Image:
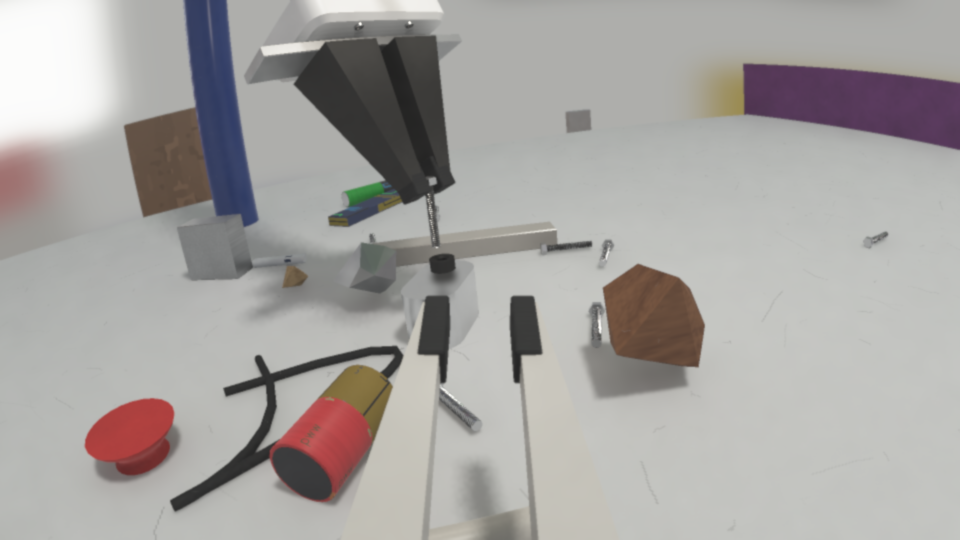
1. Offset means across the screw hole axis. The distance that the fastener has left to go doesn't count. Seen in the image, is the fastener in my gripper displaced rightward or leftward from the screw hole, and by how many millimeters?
Leftward, 2 mm
